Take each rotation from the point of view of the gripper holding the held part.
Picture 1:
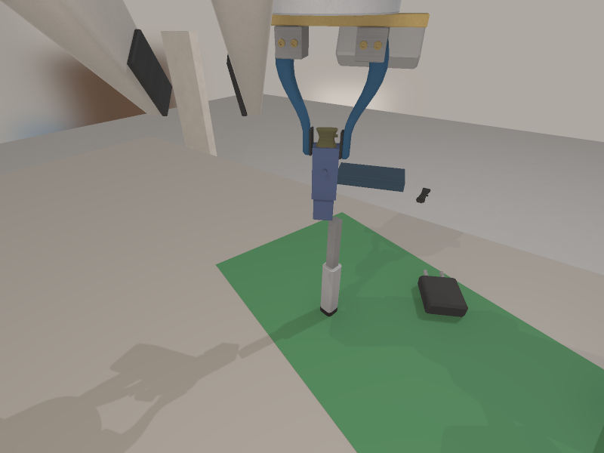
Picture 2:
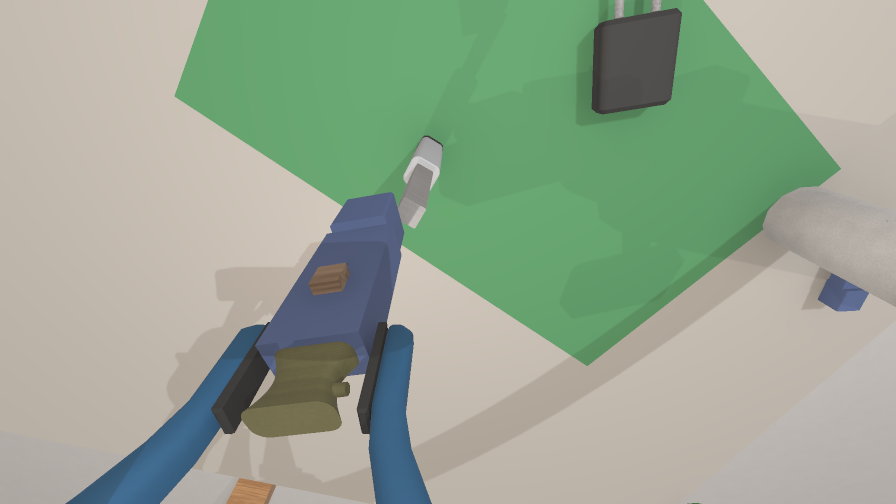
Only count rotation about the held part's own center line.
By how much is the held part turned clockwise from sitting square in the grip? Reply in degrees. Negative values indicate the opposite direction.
-10
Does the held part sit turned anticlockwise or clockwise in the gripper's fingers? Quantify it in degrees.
anticlockwise, 10 deg
